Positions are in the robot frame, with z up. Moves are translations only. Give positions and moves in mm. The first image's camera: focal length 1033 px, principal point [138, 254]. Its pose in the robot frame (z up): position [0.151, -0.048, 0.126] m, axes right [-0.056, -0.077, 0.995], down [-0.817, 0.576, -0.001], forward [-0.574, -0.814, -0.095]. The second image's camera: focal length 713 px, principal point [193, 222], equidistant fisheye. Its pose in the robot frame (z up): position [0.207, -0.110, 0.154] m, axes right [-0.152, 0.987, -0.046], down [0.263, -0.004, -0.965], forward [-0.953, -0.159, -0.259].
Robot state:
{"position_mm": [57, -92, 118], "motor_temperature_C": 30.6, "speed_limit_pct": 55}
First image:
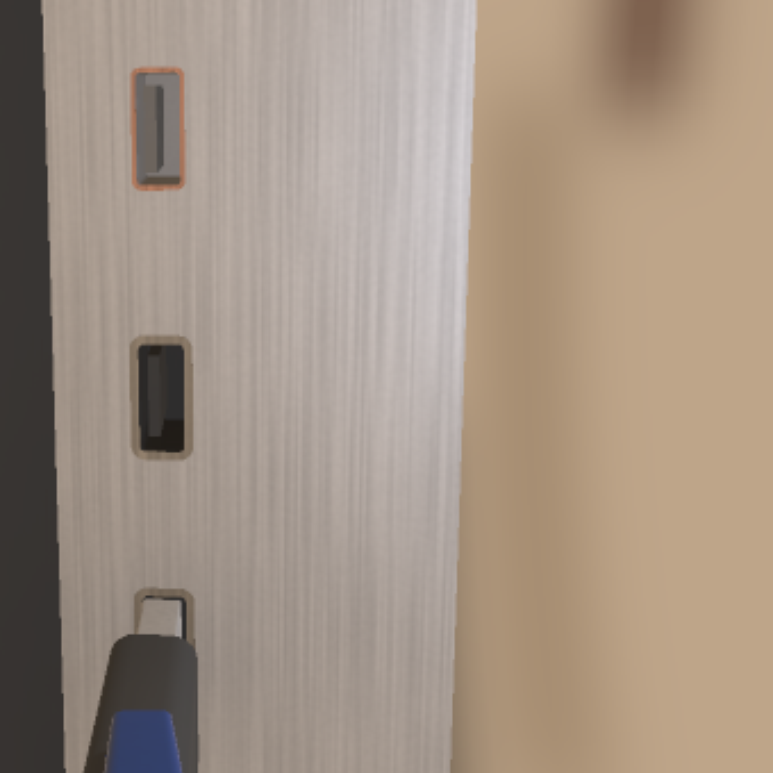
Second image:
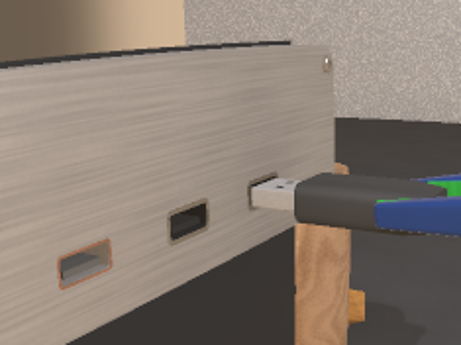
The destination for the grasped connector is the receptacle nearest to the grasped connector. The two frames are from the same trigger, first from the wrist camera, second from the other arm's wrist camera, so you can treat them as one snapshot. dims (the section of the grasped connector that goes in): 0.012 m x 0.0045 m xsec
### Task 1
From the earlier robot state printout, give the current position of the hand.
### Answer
[57, -92, 118]
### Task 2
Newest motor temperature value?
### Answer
30.6 C
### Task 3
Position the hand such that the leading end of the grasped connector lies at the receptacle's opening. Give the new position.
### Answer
[57, -92, 118]
